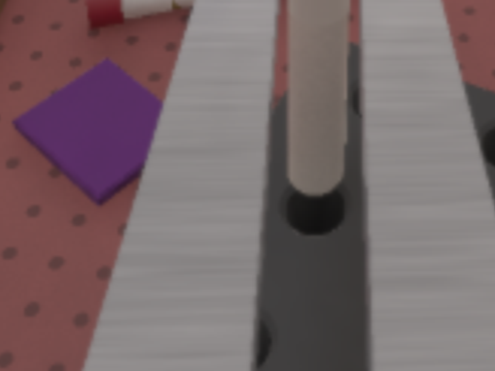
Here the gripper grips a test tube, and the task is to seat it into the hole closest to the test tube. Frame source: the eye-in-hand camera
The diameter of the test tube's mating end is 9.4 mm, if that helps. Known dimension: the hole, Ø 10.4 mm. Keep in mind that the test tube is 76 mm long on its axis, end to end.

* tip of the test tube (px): (315, 173)
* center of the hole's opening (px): (315, 204)
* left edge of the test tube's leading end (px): (290, 174)
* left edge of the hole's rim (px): (285, 205)
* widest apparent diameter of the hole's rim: 61 px
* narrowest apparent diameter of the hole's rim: 52 px
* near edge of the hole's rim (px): (315, 231)
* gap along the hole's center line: 5.5 mm
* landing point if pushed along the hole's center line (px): (315, 196)
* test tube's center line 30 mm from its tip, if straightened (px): (318, 40)
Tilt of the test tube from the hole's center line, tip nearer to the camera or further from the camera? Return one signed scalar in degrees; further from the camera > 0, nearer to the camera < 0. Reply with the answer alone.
-0.1
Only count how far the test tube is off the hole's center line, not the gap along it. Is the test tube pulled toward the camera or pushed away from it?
pushed
